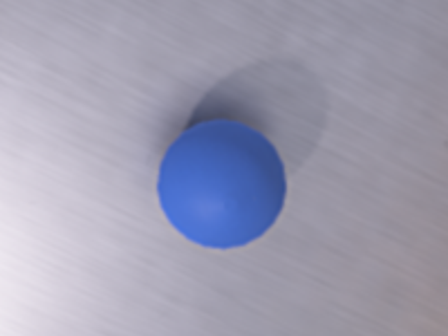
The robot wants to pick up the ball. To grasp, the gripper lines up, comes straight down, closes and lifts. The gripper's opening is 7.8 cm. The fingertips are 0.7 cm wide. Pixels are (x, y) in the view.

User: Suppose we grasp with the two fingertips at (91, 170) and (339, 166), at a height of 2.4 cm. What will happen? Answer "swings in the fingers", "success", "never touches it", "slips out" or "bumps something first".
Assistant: success
